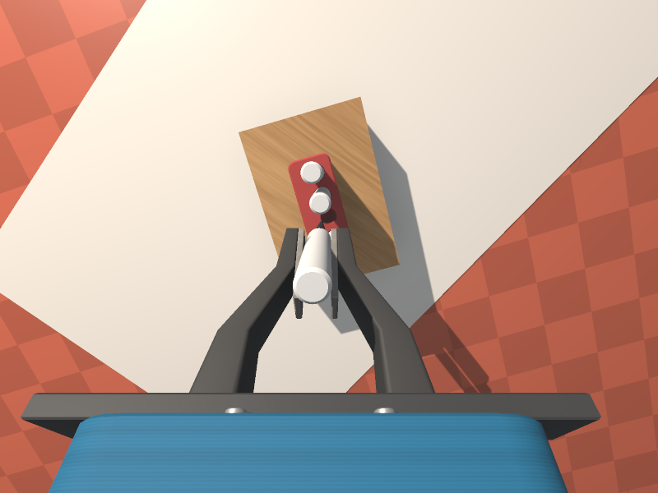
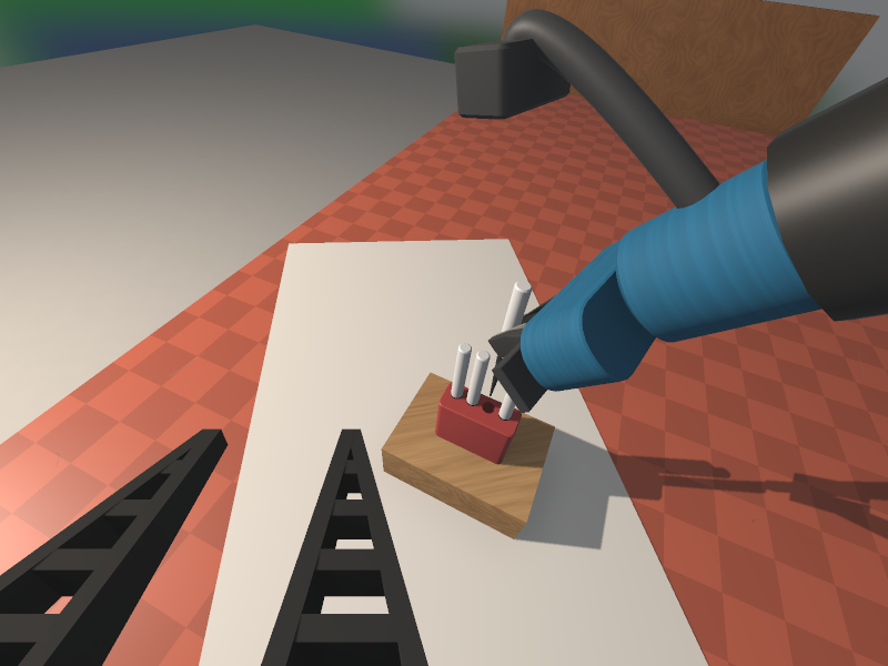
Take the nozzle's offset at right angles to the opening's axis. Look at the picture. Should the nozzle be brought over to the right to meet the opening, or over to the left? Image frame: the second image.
right
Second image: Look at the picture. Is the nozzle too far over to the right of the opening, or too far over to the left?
left
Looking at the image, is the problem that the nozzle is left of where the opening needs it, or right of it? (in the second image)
It's left of it.
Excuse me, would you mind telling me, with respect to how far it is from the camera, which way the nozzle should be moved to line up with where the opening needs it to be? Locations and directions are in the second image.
Farther from the camera
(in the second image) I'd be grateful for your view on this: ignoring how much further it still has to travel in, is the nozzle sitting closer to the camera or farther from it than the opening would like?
closer
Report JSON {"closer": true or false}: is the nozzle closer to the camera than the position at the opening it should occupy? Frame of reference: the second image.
{"closer": true}
